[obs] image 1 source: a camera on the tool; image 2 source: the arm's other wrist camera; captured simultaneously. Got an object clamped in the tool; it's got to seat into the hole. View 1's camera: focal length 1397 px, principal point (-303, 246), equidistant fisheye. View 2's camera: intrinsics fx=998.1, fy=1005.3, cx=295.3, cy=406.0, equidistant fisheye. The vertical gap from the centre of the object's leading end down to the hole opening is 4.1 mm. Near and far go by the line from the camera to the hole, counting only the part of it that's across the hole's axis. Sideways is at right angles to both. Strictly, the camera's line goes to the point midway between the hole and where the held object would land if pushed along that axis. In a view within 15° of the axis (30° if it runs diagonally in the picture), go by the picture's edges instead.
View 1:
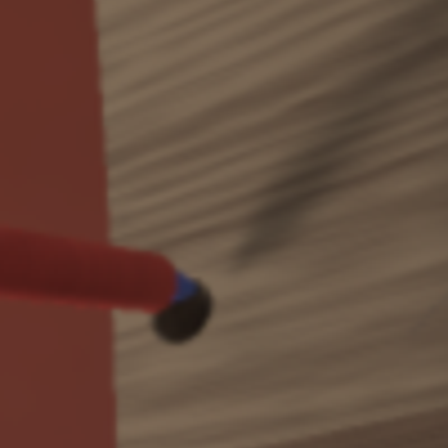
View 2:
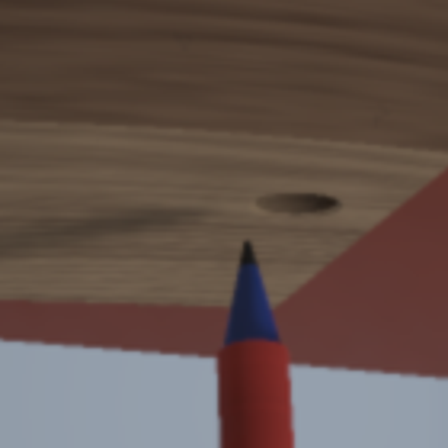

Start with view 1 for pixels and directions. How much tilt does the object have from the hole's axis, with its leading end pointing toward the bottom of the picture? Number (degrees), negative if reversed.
-10.8

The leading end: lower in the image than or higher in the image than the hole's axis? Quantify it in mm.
Higher, 3.2 mm

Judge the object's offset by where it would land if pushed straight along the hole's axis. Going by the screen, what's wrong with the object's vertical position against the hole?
It's high

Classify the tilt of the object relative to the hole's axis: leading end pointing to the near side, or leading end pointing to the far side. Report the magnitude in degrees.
Far side, 8.8°

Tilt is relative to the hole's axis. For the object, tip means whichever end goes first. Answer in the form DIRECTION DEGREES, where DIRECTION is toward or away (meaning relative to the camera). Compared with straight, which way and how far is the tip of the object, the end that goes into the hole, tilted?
away 8.8

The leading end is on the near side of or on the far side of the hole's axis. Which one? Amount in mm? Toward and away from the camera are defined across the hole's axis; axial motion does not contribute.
Near side, 3.9 mm

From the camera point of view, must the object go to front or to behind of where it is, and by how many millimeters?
To behind, 3.9 mm

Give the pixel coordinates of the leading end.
(199, 289)

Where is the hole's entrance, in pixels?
(181, 308)

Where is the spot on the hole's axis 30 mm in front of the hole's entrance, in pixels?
(46, 231)

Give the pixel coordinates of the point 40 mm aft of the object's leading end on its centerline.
(14, 264)

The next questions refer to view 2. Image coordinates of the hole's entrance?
(295, 206)

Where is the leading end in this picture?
(247, 242)

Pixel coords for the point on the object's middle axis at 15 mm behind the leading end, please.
(253, 382)

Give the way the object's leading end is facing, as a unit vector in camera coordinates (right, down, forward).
[-0.06, -0.95, 0.31]

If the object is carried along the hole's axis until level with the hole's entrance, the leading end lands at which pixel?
(247, 203)

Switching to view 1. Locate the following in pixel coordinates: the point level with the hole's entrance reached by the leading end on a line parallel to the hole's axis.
(215, 298)

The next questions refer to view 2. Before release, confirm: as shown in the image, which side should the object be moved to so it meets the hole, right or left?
Right

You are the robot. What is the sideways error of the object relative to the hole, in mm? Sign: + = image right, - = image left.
-5.0 mm

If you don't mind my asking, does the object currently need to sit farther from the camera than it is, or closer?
farther
